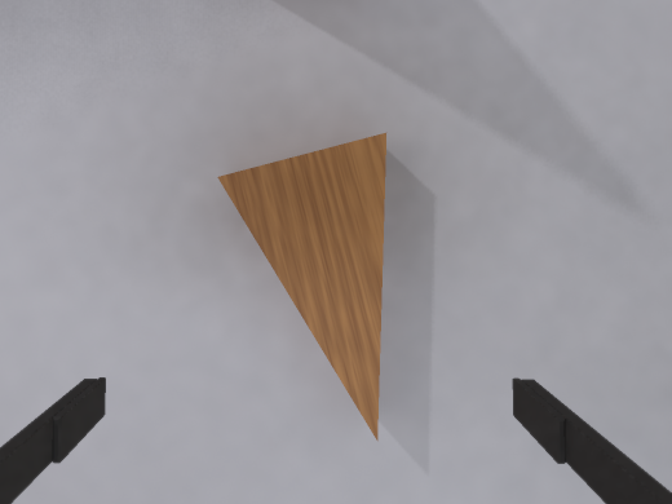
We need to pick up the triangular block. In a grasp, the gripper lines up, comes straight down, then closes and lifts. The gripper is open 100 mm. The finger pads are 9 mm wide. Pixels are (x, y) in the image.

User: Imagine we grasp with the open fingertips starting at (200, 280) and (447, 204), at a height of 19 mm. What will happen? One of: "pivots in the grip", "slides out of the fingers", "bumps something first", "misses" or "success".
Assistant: success
